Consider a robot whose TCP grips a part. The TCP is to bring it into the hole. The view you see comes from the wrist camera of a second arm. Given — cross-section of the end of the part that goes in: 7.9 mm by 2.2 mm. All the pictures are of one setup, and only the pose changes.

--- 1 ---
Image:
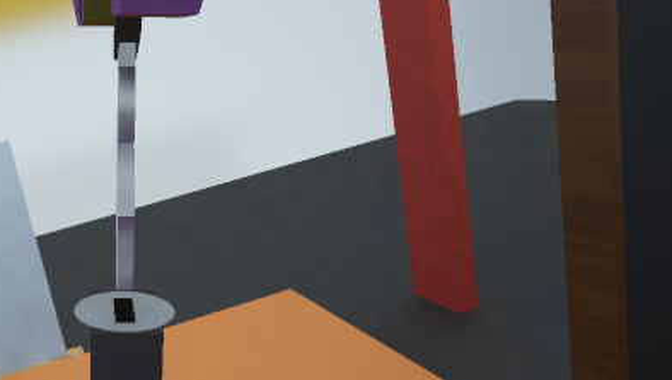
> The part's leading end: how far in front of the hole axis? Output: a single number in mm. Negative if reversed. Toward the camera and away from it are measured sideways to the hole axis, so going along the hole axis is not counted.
1.7
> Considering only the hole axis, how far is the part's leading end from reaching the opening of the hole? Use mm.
3.8 mm

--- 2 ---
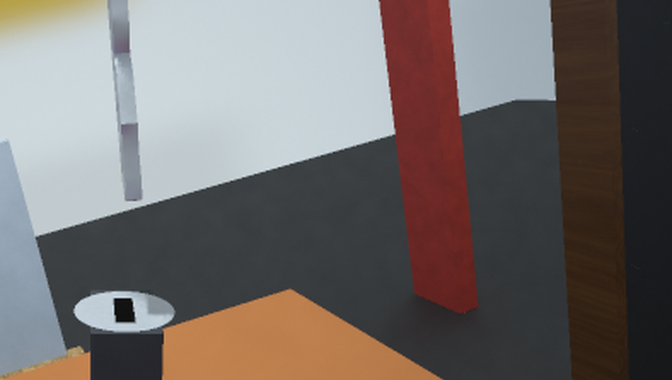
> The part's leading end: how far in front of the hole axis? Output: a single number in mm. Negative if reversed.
-0.8
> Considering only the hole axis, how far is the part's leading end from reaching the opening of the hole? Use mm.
15.5 mm

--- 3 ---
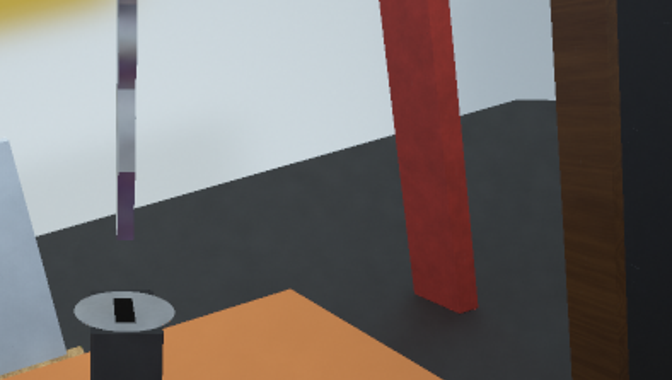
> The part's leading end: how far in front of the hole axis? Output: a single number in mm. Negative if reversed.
0.0
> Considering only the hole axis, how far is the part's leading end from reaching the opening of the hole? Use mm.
10.5 mm
